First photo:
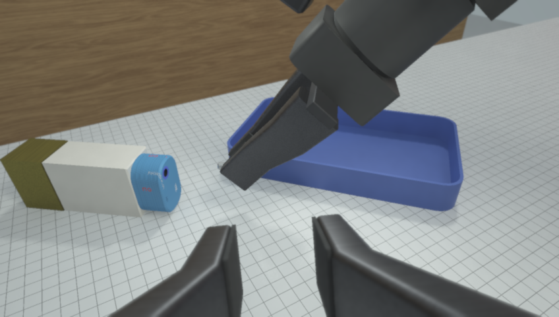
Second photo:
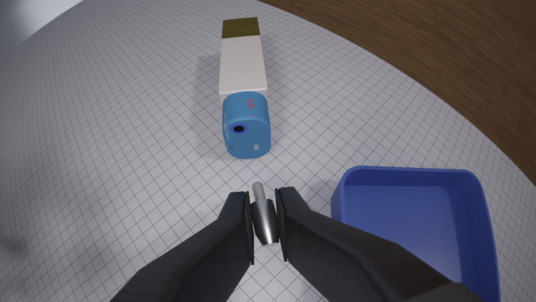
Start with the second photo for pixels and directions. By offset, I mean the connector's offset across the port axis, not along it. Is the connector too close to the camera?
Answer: Yes.
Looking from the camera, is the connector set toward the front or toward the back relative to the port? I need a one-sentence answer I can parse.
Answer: It is set toward the front.
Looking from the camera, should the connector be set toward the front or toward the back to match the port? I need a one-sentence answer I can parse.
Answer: It should be set toward the back.
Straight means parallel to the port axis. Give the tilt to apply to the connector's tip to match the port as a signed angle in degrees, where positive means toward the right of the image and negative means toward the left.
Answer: +7°
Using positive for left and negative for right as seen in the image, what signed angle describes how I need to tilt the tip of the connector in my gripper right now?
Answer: -7°
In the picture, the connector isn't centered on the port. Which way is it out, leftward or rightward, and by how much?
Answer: Rightward, 7.8 mm
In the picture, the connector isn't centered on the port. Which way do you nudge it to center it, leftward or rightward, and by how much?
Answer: Leftward, 7.8 mm
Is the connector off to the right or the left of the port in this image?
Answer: The right
